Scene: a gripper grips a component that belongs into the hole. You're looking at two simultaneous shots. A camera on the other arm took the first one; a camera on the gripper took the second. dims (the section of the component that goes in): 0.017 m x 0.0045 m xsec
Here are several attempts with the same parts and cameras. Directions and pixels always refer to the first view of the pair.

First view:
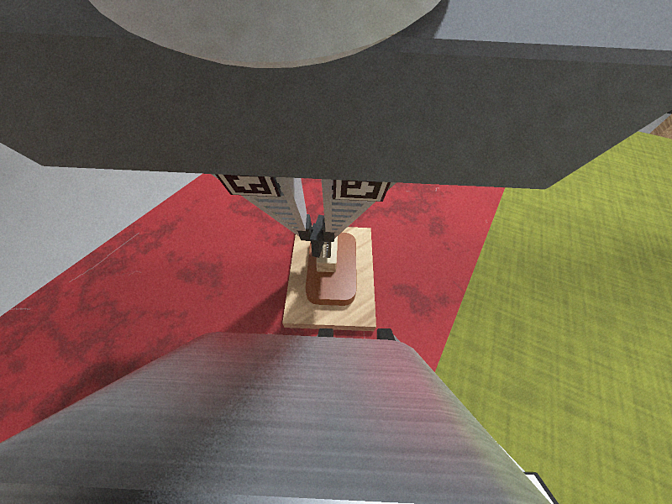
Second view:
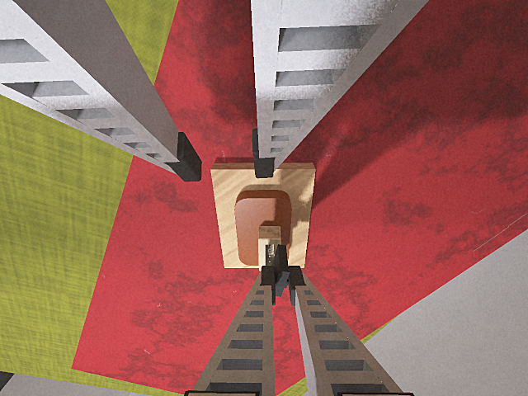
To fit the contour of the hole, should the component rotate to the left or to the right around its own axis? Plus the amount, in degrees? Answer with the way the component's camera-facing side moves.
Right, 12°

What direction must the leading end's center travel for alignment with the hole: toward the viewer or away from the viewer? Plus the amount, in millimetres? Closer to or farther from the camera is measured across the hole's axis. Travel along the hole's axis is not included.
Away, 0.2 mm

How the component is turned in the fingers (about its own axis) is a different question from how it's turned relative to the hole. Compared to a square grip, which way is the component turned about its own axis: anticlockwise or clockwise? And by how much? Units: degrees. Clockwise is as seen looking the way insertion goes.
Clockwise, 12°

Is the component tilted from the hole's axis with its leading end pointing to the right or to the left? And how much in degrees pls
0°

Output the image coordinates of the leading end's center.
(319, 246)

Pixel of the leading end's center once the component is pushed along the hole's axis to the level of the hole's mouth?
(319, 246)

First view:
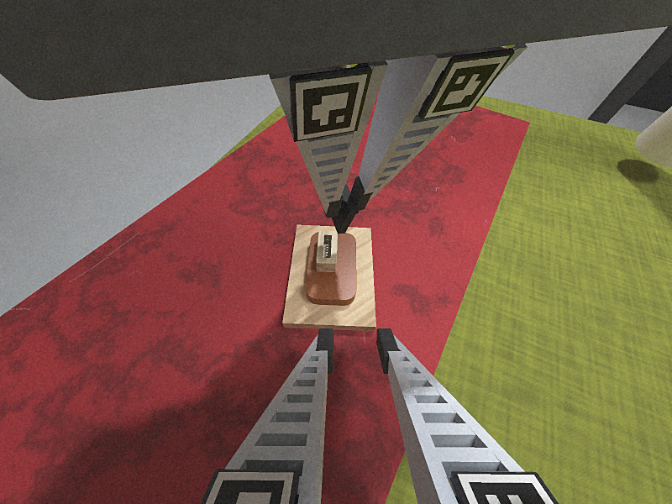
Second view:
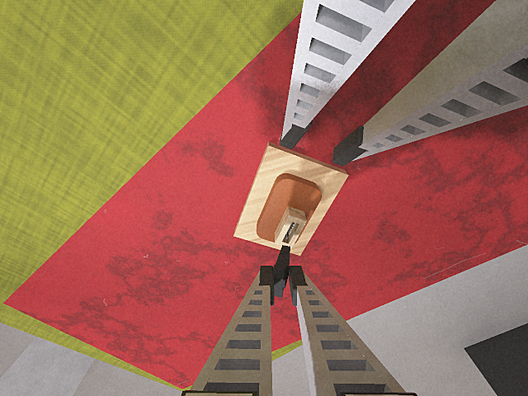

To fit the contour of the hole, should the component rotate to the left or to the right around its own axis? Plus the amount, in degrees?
Left, 21°

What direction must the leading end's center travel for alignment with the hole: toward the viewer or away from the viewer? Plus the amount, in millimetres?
Toward, 0.3 mm

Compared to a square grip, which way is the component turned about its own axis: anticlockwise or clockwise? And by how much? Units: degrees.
Clockwise, 1°

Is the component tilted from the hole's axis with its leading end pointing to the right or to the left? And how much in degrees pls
Left, 16°

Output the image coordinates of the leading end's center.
(336, 221)

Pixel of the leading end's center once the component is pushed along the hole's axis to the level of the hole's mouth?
(335, 245)
